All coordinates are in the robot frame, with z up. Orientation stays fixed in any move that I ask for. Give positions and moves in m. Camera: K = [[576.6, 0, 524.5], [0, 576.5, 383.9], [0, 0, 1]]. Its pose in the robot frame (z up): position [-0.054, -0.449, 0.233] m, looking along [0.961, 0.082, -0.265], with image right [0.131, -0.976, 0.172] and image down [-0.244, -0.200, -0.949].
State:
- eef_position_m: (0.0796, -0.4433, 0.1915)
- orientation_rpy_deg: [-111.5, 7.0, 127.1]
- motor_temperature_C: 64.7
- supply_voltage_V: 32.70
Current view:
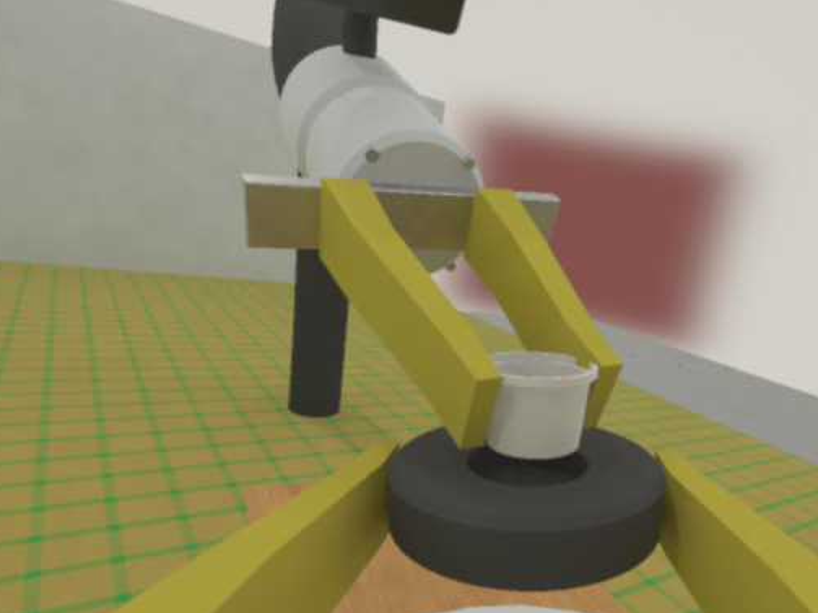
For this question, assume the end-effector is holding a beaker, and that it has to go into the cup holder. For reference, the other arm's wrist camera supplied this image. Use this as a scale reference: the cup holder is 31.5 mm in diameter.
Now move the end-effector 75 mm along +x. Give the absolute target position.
(0.1546, -0.4433, 0.1915)
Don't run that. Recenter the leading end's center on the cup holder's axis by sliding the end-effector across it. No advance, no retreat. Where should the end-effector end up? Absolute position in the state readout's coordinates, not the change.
(0.0819, -0.4419, 0.1913)
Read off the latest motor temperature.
64.7 C
